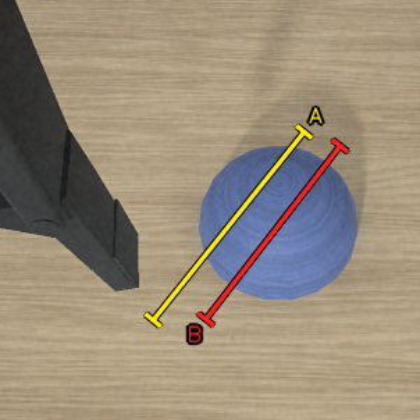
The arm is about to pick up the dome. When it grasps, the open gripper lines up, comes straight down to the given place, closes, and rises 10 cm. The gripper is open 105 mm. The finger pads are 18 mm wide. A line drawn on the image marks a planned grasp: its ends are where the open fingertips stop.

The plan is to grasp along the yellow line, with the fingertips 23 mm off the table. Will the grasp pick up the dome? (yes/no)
no
